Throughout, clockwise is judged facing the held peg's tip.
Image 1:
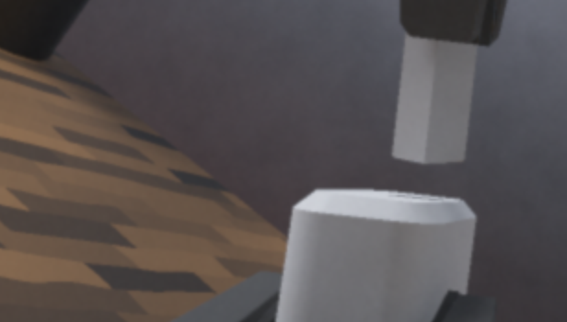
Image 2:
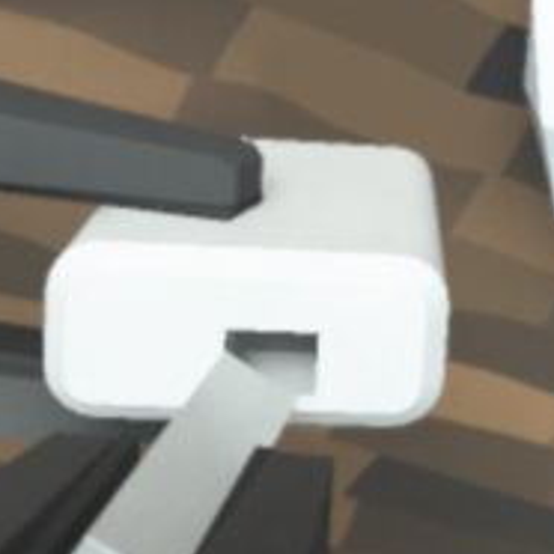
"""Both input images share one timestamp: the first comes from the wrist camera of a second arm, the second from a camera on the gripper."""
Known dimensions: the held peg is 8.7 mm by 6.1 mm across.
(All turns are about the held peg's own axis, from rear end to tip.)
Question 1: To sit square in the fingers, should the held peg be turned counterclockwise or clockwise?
clockwise
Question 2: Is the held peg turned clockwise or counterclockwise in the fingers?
counterclockwise
